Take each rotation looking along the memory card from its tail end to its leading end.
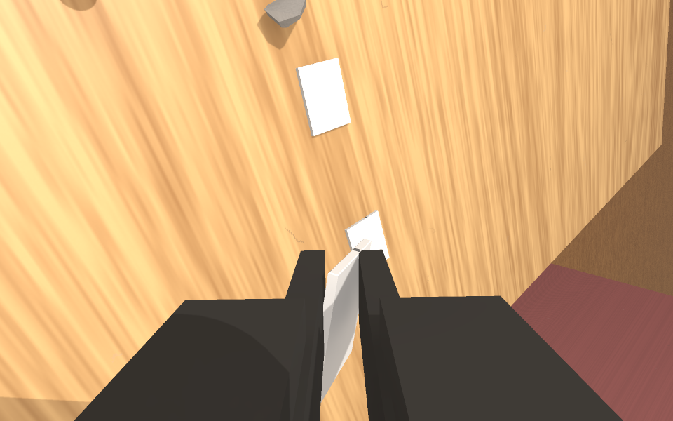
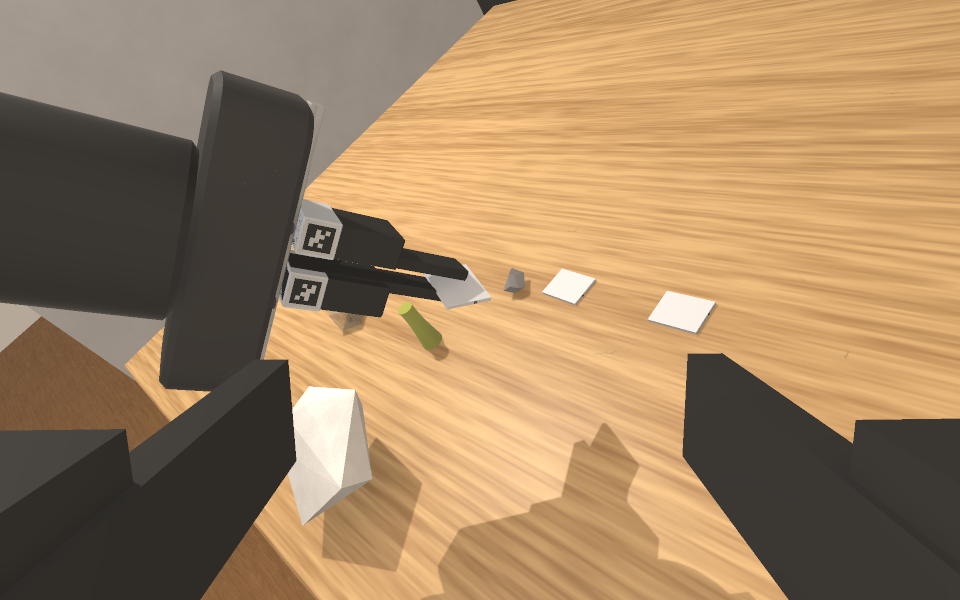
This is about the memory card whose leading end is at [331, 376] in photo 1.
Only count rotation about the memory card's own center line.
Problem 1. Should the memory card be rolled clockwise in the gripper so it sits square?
no

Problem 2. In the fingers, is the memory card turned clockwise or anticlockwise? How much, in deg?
clockwise, 20°
